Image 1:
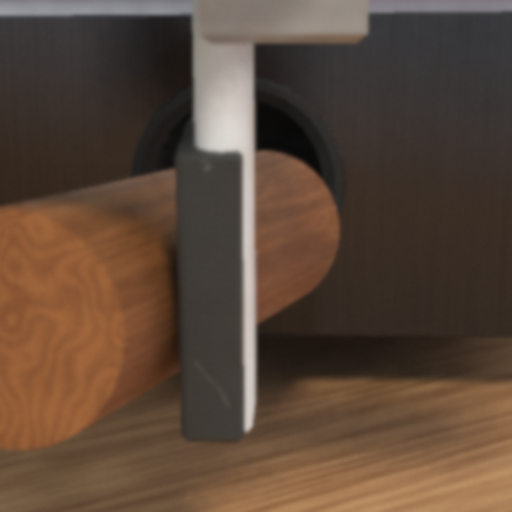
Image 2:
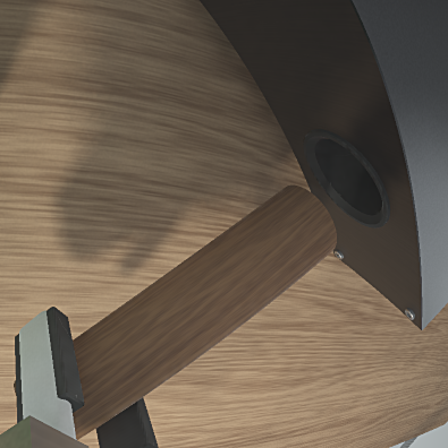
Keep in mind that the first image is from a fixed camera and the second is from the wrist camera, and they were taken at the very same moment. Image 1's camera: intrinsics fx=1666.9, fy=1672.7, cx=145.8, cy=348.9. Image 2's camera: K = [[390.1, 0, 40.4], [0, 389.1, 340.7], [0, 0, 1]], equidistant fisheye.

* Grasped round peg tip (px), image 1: (262,229)
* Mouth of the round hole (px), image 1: (236,185)
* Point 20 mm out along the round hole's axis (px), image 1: (228,213)
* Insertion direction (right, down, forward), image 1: [0.11, -0.30, 0.95]
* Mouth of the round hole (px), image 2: (343,181)
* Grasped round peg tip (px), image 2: (307,220)
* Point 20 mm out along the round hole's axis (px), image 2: (300,221)
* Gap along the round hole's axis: 15.8 mm
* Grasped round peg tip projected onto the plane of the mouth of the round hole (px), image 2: (340,189)
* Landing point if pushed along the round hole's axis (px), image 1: (267,206)
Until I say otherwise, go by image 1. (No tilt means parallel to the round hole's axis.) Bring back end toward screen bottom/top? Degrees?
Toward screen bottom, 7°
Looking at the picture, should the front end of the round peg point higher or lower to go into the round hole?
higher
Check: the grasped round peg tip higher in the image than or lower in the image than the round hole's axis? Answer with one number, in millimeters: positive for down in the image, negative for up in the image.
+3.3
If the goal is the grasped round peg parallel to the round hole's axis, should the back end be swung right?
Yes
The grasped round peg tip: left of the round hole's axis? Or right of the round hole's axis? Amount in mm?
5.0 mm right
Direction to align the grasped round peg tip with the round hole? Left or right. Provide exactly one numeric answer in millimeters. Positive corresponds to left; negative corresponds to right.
+5.0
